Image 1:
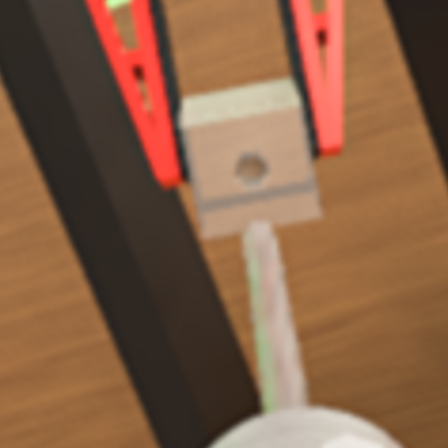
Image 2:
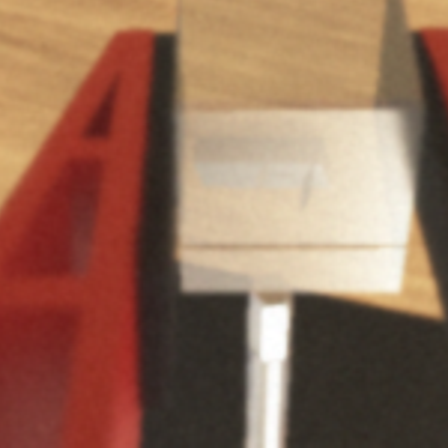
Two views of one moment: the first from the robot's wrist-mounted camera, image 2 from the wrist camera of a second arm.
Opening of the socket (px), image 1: [252, 173]
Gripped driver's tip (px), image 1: [259, 235]
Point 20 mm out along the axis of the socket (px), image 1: [257, 207]
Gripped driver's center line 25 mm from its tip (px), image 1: [268, 293]
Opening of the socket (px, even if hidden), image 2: [283, 197]
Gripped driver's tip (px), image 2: [271, 288]
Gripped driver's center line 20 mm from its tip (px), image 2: [267, 388]
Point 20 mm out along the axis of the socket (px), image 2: [278, 318]
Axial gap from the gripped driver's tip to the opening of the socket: 21.0 mm
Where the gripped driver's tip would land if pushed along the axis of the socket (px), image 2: [276, 162]
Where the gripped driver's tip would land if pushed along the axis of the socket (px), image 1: [253, 197]

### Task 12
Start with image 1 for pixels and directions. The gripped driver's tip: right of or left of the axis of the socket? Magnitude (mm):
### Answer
0.2 mm right

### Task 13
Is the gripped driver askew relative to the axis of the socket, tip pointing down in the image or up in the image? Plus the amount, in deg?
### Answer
0.0 degrees

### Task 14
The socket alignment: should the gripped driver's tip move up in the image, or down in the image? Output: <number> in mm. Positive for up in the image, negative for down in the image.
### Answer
3.6

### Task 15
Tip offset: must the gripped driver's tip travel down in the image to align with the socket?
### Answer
No

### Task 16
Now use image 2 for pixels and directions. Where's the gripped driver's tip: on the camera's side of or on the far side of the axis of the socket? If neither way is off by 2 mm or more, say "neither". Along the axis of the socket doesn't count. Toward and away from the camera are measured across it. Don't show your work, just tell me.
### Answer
Far side

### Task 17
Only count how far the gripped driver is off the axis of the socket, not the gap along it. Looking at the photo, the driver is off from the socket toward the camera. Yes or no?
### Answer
No
